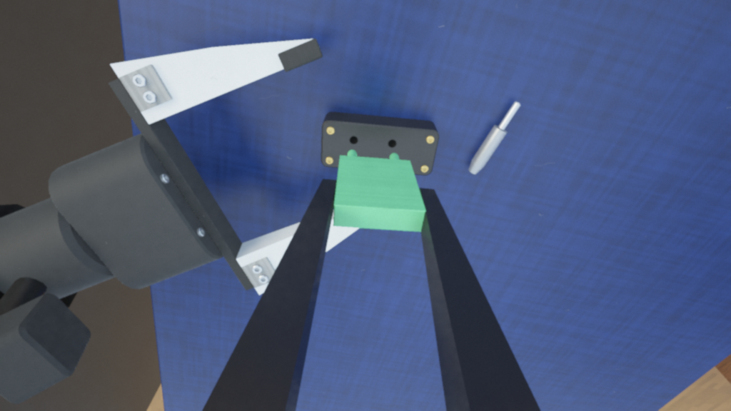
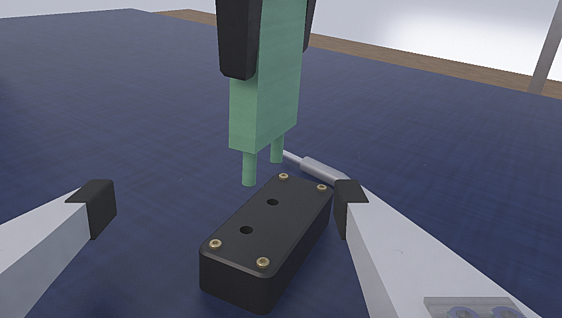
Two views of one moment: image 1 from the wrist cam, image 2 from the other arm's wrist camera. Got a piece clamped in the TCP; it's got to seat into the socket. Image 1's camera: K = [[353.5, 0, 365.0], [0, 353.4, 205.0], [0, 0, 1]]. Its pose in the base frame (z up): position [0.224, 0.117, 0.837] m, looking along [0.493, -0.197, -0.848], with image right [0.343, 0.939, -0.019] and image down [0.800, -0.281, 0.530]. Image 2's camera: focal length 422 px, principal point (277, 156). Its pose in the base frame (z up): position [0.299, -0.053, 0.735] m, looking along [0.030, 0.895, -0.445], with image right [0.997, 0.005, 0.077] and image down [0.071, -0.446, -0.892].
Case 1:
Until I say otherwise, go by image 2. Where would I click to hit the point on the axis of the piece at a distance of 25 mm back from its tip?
(266, 111)
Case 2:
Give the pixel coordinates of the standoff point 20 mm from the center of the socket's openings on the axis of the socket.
(263, 172)
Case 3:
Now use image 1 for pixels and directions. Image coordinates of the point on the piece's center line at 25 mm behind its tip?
(374, 174)
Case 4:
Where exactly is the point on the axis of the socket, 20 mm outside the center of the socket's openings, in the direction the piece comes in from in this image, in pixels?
(373, 155)
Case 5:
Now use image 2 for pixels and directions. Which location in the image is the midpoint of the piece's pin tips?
(263, 172)
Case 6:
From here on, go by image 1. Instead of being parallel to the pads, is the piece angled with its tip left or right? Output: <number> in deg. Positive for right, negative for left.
-3
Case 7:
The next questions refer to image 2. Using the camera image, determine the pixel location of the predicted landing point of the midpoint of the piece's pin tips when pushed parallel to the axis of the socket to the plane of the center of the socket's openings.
(260, 215)
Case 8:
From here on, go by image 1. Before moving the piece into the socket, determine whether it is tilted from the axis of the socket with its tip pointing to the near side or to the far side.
Far side
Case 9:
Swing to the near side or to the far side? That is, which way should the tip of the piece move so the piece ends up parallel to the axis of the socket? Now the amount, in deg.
2° to the near side
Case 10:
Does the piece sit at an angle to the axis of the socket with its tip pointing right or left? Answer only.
Left
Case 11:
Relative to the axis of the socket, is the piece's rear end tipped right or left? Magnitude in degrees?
2° right
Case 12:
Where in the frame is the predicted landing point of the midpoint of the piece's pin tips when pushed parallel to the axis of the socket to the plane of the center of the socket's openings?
(373, 141)
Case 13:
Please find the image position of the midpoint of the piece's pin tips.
(373, 155)
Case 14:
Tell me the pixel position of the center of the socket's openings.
(373, 141)
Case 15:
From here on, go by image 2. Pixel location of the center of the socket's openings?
(260, 215)
